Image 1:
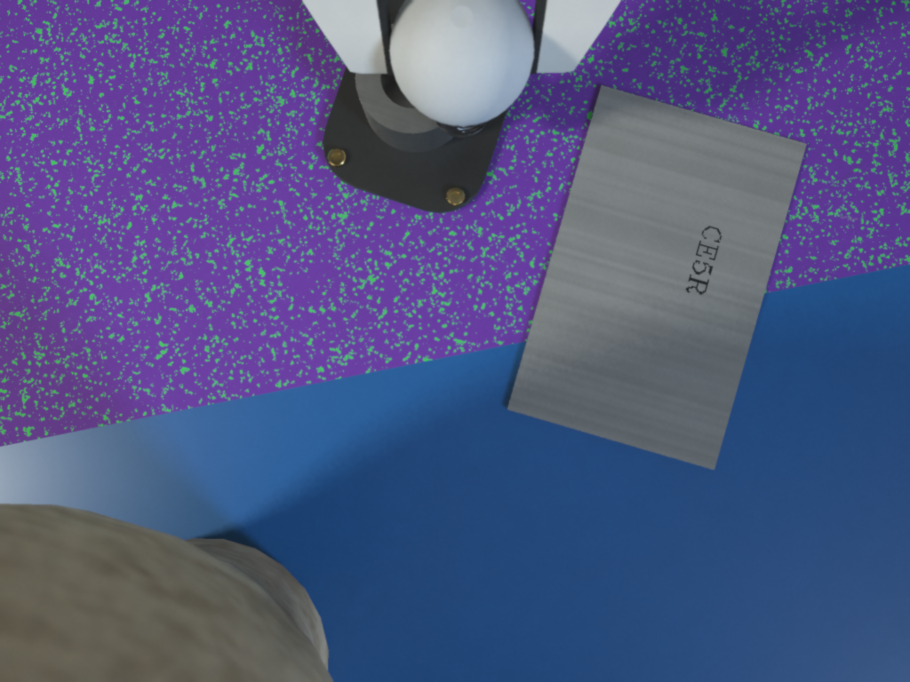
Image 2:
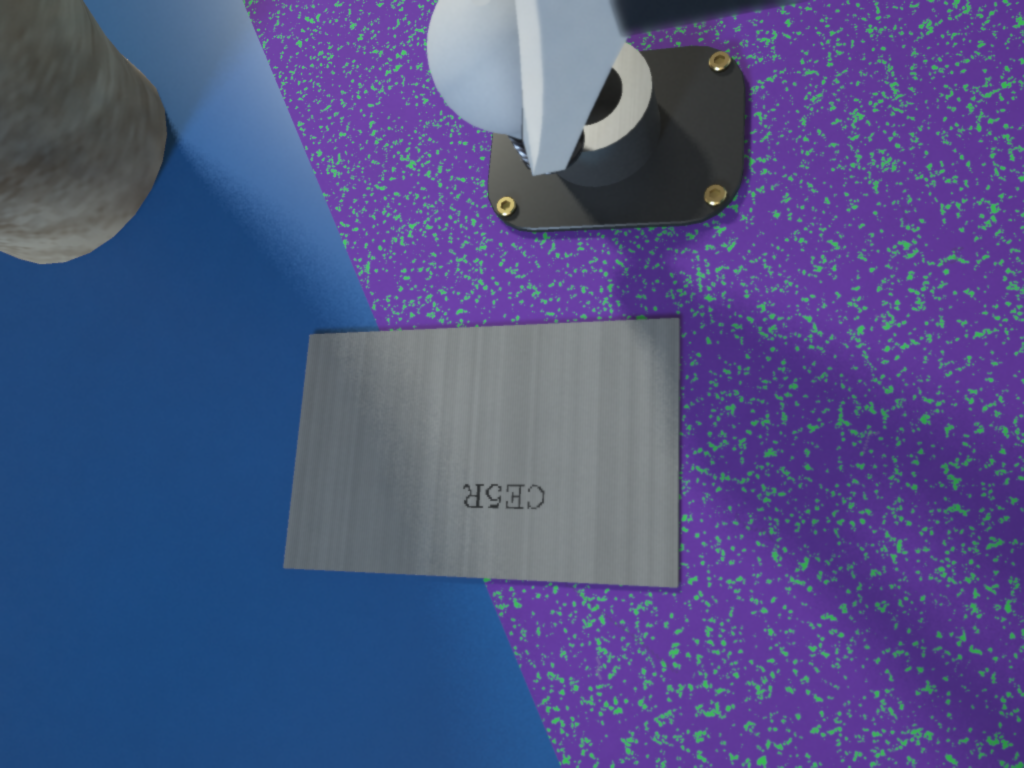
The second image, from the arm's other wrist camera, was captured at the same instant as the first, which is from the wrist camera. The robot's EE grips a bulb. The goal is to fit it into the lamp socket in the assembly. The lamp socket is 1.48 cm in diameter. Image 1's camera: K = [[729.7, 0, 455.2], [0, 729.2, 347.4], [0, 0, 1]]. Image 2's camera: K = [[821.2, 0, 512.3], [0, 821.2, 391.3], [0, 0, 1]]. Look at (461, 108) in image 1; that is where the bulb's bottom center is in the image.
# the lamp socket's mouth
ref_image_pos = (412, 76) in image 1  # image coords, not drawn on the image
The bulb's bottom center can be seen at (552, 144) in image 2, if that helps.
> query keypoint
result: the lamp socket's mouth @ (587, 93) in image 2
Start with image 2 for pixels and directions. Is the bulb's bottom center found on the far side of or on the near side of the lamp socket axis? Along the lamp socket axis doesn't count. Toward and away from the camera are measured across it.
Near side
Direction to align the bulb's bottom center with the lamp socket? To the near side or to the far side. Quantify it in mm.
Far side, 10.7 mm
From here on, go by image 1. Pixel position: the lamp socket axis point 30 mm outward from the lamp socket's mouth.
(401, 14)
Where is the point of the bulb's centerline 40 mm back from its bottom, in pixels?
(461, 26)
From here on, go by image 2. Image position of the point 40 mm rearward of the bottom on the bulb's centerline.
(489, 9)
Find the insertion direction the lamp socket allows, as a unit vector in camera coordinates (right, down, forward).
[0.29, 0.24, 0.93]
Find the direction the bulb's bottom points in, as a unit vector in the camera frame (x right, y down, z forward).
[0.29, 0.24, 0.93]
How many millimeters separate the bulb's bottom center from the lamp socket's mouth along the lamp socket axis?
4.7 mm
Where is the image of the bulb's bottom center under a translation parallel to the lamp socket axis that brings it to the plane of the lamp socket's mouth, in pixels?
(557, 156)
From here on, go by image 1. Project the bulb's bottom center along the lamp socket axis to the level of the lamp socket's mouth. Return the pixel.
(461, 116)
